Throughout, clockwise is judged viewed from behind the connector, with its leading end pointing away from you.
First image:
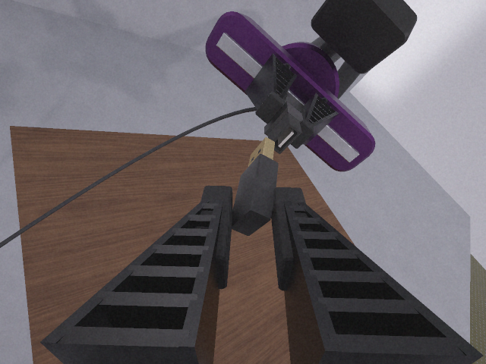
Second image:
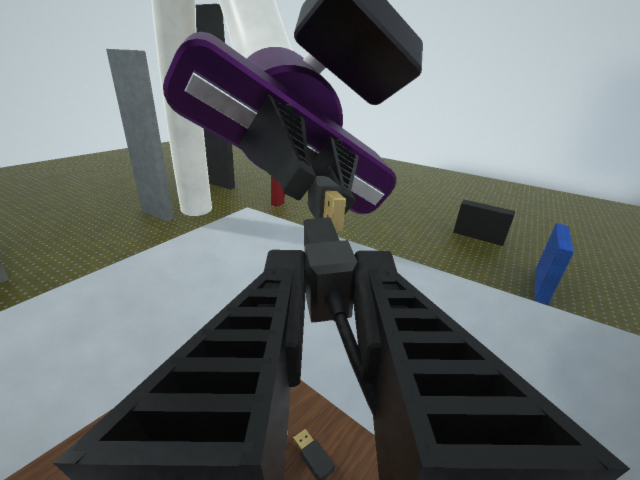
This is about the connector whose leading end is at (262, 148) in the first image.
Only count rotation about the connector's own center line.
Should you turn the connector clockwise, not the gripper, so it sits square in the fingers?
no
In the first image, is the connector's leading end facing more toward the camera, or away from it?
away
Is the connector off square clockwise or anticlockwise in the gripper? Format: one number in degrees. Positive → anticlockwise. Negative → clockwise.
-28
